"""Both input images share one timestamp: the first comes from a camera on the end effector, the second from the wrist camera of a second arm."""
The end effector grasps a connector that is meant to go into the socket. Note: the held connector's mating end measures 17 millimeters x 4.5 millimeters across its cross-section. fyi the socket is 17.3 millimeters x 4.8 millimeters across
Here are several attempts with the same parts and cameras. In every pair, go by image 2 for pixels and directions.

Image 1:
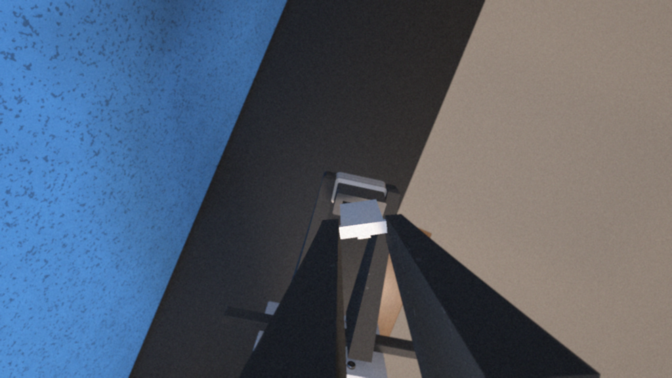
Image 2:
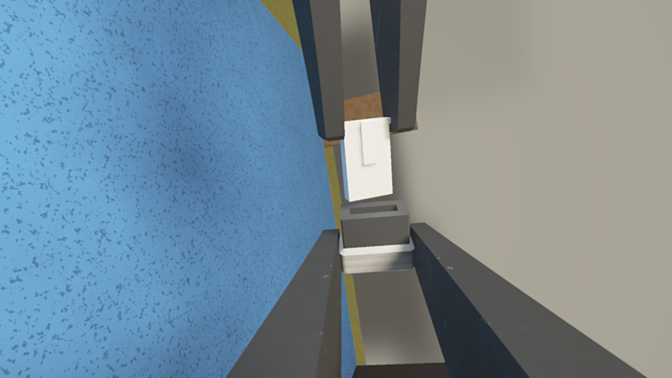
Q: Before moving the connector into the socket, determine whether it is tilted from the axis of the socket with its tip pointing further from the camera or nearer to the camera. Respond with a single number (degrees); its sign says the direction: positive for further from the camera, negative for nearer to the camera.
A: -9
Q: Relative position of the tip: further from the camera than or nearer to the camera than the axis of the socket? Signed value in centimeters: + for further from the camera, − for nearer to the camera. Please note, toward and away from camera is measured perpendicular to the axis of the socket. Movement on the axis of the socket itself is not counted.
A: 0.32
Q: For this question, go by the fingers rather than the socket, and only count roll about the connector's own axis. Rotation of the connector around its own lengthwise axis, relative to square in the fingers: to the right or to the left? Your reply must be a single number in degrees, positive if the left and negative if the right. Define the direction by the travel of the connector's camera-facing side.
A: -4
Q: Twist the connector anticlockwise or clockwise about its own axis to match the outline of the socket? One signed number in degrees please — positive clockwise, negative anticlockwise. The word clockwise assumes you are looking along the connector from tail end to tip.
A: 21
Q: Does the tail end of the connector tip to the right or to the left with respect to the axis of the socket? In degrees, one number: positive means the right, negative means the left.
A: 0
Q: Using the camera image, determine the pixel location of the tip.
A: [368, 196]
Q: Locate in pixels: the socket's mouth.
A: [373, 209]

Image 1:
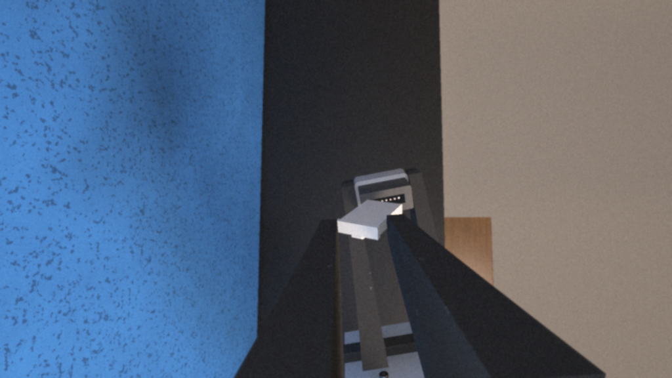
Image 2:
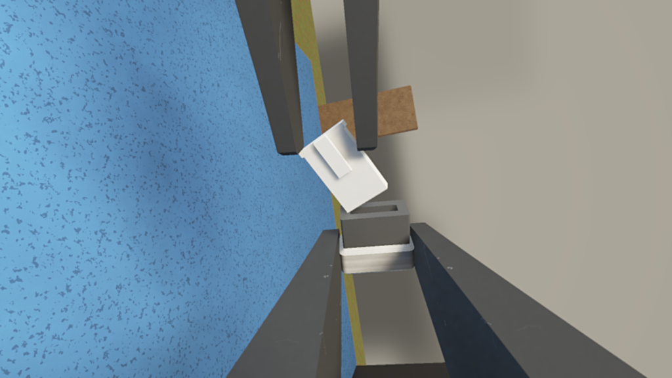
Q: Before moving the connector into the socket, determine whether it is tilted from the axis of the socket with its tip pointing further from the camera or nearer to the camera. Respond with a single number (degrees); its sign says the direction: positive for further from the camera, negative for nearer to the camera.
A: -5
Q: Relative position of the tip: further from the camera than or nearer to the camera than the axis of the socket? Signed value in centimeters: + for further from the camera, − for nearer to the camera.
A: -0.02
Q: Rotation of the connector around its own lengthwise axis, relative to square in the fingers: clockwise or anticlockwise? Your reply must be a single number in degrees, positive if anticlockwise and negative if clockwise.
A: -1
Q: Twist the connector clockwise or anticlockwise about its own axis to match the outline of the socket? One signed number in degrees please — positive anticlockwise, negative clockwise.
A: 7
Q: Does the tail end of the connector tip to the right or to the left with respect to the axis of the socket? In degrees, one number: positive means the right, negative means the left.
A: -32
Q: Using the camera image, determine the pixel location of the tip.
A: [367, 198]
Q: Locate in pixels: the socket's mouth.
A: [373, 209]

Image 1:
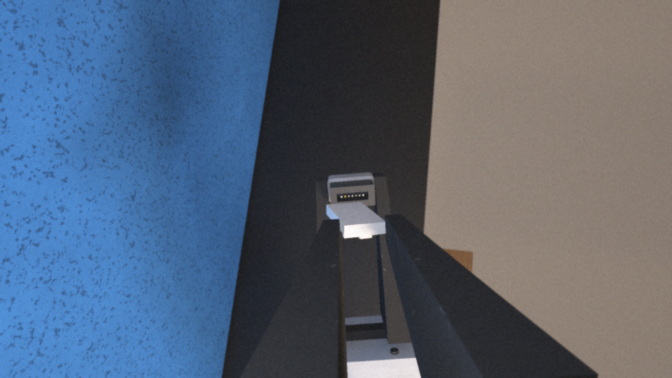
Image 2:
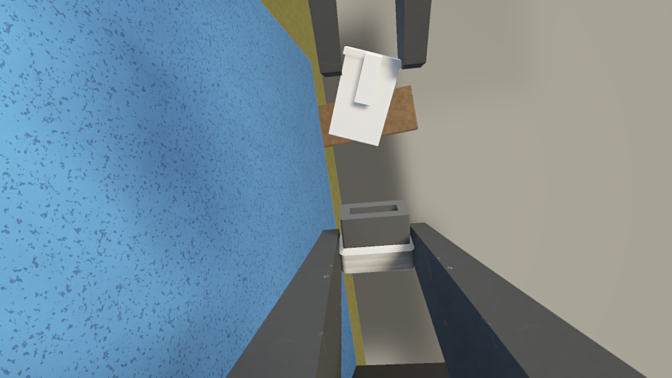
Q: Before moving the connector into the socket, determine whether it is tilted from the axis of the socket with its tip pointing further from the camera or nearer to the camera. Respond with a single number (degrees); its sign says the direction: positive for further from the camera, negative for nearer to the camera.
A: 0
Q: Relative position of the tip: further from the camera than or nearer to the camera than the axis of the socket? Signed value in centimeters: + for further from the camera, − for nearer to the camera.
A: 0.33
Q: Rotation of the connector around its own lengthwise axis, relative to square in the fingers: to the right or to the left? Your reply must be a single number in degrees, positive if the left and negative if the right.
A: 6
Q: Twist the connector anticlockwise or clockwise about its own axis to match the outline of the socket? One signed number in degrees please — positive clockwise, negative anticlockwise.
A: -6
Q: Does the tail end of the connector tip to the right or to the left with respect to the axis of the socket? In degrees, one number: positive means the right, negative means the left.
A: 18
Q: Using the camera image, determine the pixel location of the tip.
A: [353, 138]
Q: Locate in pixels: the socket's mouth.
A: [373, 209]

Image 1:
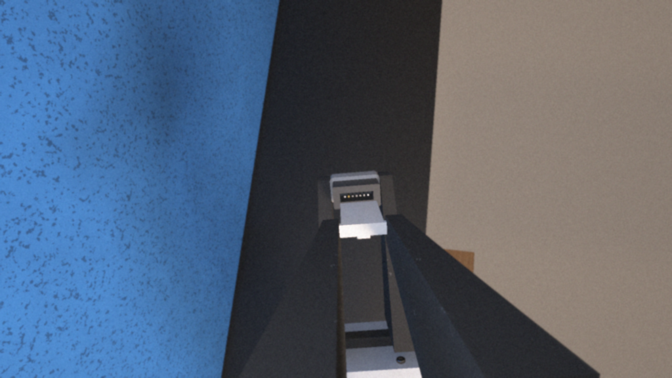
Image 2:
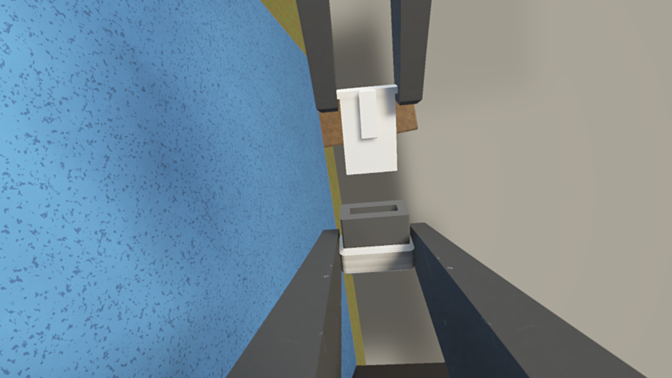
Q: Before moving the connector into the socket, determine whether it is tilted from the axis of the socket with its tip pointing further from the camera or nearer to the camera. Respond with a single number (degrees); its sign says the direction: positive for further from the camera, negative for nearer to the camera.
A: 0
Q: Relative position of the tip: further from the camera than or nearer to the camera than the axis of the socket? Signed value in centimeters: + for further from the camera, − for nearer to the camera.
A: 0.00
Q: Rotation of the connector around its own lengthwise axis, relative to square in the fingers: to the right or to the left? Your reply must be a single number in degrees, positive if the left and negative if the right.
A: 0
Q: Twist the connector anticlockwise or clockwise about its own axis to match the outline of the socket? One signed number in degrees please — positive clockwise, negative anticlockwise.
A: 0
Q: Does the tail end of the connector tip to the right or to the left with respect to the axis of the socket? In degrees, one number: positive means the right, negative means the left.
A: 0
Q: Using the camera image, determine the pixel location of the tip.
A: [371, 170]
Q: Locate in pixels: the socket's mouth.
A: [373, 209]

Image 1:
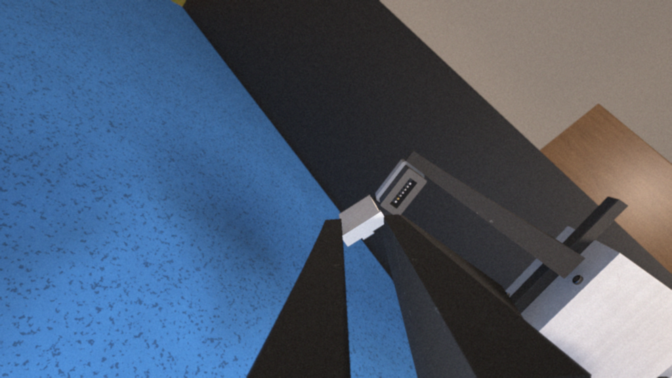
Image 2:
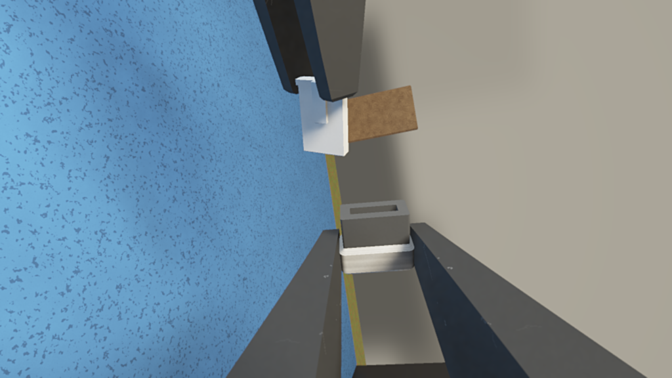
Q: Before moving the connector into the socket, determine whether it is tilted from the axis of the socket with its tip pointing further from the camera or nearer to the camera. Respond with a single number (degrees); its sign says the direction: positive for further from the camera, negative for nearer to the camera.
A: 5
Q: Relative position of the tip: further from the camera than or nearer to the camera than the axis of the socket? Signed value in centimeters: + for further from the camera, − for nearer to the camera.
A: 1.82
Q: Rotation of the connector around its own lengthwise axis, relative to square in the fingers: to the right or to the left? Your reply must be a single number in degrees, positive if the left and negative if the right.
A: -28
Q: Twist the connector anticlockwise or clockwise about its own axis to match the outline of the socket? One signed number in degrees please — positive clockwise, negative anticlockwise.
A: -22
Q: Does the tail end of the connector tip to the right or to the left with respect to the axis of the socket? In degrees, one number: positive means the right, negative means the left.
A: 4
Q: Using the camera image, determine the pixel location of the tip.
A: [325, 151]
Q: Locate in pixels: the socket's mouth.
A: [373, 209]

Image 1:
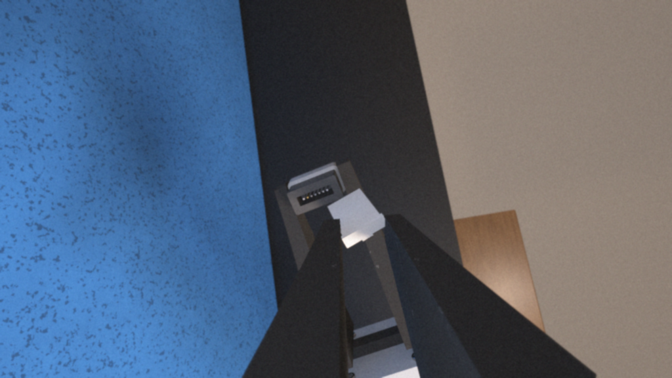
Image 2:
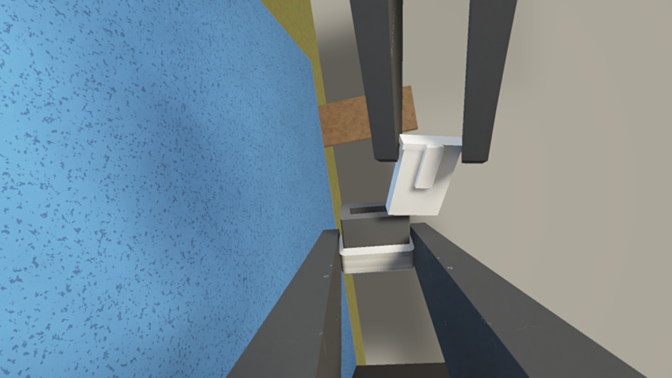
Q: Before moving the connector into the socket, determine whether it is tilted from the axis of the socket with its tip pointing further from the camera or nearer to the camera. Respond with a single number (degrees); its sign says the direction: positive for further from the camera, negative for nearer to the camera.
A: 12
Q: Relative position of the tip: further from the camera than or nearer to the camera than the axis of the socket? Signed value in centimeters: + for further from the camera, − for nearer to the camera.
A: -0.56
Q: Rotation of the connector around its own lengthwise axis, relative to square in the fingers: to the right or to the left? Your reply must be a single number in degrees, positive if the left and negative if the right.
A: -21
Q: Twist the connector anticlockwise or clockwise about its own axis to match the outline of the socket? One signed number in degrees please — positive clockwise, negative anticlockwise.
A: 5
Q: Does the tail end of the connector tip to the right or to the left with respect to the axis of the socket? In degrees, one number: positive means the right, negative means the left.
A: 12
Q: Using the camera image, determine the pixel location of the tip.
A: [411, 211]
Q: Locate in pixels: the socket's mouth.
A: [373, 209]
